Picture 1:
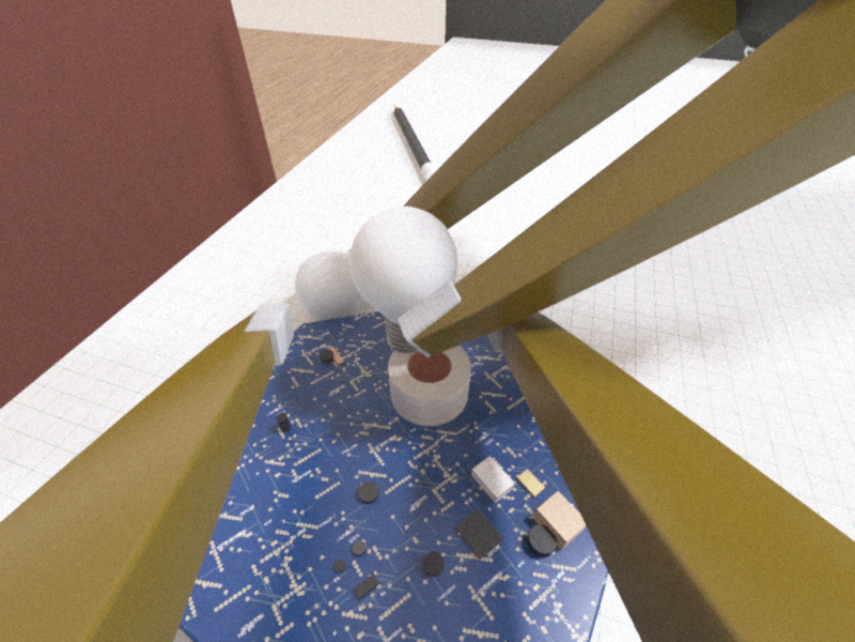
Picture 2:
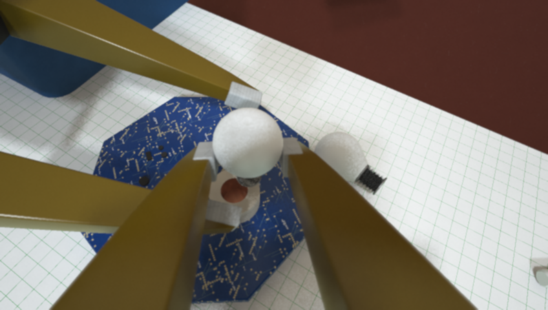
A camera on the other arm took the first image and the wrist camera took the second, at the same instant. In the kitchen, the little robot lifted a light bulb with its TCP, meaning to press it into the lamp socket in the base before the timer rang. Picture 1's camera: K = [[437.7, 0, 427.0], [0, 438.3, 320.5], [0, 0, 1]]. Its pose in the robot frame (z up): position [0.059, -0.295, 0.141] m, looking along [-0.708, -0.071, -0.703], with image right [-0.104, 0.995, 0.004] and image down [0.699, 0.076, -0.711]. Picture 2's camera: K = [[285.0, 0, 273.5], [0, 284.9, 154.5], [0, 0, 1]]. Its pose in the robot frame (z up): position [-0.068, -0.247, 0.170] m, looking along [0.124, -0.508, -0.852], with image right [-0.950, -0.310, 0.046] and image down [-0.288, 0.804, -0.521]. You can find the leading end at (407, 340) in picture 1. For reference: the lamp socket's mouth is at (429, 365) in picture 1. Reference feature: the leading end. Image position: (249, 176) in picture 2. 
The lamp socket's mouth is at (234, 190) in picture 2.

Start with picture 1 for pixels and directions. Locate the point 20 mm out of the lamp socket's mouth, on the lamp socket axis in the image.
(430, 323)
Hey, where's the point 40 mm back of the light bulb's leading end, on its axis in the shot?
(402, 238)
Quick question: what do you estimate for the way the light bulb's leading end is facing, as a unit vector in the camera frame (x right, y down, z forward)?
[0.00, 0.72, 0.69]
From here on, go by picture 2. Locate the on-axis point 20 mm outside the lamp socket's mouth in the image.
(231, 172)
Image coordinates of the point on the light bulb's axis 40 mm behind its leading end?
(247, 132)
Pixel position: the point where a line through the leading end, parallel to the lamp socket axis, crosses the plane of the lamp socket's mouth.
(249, 180)
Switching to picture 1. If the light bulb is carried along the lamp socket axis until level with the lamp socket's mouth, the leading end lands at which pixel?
(407, 350)
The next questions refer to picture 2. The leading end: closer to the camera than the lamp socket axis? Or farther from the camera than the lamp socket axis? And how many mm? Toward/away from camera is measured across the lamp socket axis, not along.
farther, 4.6 mm
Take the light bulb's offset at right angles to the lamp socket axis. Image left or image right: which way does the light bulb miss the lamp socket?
Image right
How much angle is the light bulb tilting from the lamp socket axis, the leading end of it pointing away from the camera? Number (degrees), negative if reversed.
0
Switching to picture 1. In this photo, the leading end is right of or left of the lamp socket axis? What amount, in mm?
left, 7.3 mm
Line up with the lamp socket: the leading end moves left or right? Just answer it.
right
